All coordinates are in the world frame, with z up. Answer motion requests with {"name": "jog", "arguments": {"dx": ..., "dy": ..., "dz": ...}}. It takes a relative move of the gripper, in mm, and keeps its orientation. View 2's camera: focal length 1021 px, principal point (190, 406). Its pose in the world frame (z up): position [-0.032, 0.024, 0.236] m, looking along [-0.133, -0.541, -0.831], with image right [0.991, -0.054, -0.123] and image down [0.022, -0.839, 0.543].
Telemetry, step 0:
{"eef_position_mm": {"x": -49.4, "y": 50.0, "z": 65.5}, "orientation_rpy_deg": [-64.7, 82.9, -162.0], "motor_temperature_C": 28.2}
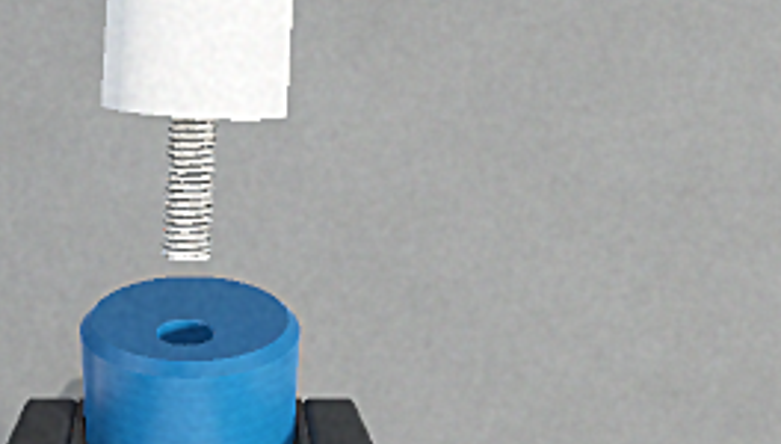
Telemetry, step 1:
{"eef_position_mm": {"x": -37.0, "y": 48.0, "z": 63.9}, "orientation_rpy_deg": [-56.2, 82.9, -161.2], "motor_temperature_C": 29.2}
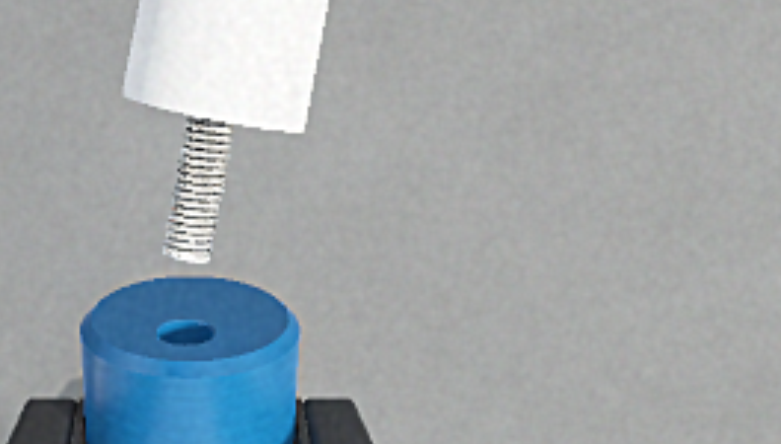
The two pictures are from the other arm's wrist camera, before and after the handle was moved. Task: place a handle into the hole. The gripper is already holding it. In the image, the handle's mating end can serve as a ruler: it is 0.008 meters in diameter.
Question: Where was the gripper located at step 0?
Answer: {"x": -49.4, "y": 50.0, "z": 65.5}

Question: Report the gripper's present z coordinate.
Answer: 63.9 mm
